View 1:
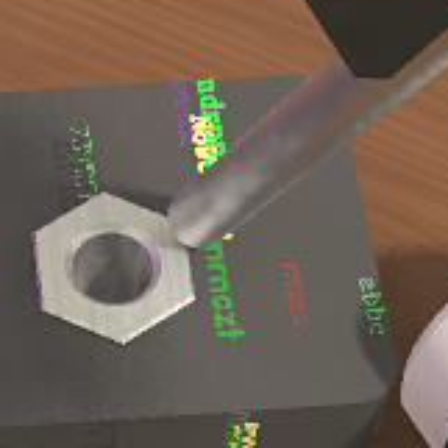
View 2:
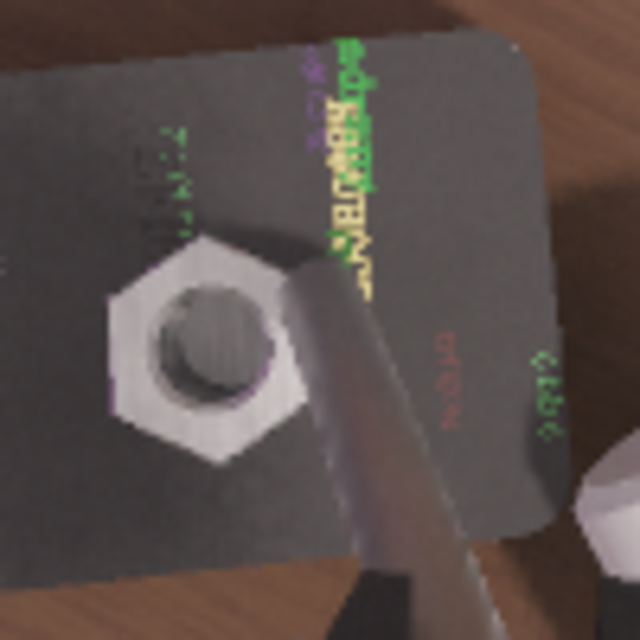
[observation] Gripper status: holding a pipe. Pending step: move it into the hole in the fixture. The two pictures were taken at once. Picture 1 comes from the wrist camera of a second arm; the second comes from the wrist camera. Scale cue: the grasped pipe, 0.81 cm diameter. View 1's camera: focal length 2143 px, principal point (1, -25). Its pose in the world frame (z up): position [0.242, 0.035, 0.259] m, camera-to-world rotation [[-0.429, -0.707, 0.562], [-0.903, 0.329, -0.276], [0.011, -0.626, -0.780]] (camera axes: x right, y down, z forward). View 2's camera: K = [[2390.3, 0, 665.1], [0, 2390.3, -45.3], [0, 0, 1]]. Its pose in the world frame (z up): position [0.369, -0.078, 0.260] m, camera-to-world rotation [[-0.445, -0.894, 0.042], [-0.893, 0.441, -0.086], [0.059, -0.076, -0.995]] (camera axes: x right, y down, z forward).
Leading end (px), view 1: (198, 217)
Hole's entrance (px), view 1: (113, 263)
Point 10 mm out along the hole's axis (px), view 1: (117, 222)
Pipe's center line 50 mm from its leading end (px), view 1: (338, 102)
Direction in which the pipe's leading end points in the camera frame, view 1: [-0.22, 0.35, 0.91]
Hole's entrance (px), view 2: (210, 349)
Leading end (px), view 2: (319, 298)
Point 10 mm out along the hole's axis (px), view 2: (196, 358)
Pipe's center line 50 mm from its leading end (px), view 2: (404, 530)
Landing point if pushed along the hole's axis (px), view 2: (322, 296)
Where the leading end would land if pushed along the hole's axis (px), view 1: (196, 231)
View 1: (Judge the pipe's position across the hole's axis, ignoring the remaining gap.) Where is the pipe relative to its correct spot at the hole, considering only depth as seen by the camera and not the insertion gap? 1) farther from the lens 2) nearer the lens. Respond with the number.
1
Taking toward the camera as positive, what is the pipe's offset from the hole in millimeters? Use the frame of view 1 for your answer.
-6.5 mm
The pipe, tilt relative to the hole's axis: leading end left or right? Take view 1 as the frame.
Left
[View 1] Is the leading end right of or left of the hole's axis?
Right
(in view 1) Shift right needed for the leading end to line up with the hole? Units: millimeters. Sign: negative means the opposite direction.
-10.1
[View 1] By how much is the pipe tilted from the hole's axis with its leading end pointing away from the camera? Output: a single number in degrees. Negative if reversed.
+16
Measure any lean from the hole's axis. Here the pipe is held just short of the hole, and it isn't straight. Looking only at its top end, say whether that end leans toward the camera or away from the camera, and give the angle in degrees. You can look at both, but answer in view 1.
Toward the camera, 16°
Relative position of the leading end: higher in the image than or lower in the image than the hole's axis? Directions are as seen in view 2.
Higher
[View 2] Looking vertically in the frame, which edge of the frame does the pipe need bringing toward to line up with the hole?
The bottom edge
